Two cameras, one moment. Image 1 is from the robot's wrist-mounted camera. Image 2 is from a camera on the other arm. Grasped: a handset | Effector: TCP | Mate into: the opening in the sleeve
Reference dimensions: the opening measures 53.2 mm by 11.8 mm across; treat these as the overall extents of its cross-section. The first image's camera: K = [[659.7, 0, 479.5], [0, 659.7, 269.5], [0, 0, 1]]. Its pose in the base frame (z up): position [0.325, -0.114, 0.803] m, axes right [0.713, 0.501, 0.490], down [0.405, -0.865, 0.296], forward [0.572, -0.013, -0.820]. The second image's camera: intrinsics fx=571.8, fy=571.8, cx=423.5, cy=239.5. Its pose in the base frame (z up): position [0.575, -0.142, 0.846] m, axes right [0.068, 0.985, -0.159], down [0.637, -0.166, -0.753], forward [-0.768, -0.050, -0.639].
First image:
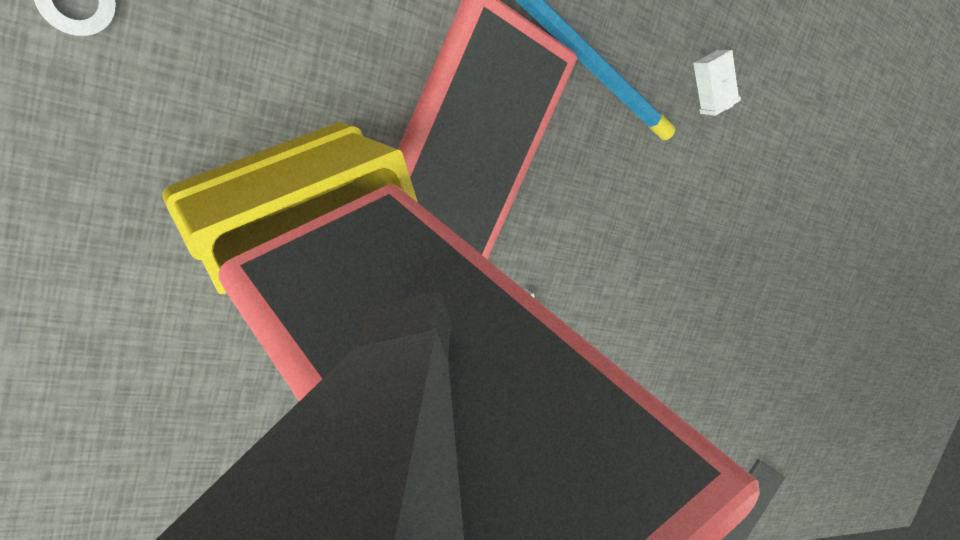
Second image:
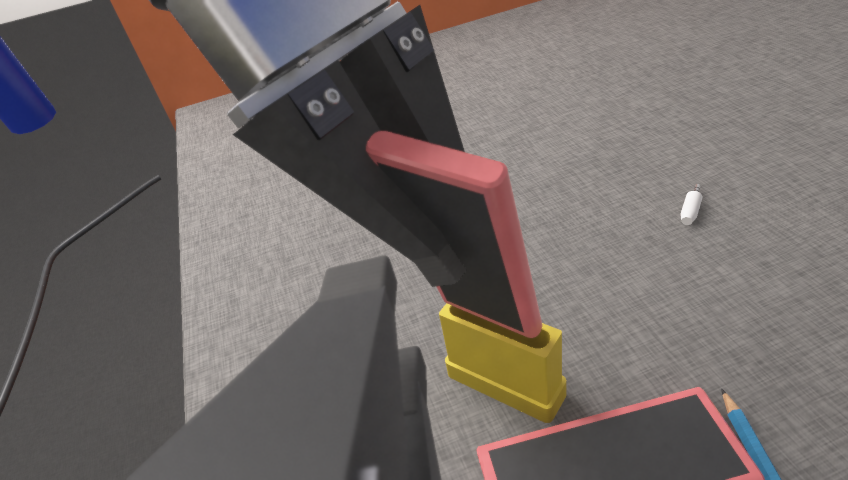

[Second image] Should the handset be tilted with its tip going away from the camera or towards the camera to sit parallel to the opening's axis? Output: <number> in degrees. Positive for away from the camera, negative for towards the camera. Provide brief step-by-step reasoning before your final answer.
If it were straight, the handset would be seen about 42° from end-on
It's seen about 27° from end-on
Its back end leans 42 - 27 = 15° towards the camera, so its tip points away from the camera
=> -15
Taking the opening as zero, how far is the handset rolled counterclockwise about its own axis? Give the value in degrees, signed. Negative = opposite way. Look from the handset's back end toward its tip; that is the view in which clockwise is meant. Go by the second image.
1
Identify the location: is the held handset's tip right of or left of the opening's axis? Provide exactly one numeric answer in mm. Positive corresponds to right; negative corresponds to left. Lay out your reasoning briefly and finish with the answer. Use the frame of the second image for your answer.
Tip at [490, 311], opening at [497, 322]
Gap along the axis ≈ 7.8 mm
Pushed straight in, it lands at [492, 322]
Its miss has a component of 5.6 px left
Scale that way ≈ 2.06 px/mm
Offset = 5.6 / 2.06 = 2.7 mm
=> -2.7
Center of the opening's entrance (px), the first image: [313, 219]
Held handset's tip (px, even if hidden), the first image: [314, 234]
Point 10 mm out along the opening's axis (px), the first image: [324, 228]
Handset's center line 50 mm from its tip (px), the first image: [417, 345]
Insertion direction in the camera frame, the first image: [-0.49, -0.30, 0.82]
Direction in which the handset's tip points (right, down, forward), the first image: [-0.59, -0.50, 0.63]
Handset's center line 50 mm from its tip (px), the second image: [470, 258]
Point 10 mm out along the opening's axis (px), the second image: [496, 308]
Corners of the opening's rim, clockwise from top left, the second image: [458, 296], [553, 333], [542, 351], [446, 312]
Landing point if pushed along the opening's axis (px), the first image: [306, 227]
